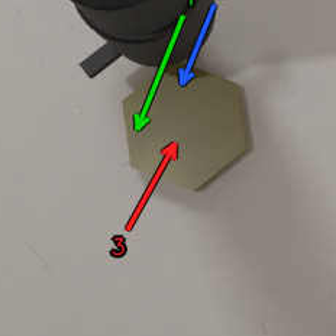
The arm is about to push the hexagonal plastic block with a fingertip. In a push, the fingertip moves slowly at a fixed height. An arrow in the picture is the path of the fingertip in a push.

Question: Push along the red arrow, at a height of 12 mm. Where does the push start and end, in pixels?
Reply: From (128, 228) to (174, 144)

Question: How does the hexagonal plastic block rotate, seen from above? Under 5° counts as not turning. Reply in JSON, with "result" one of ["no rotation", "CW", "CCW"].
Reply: {"result": "no rotation"}
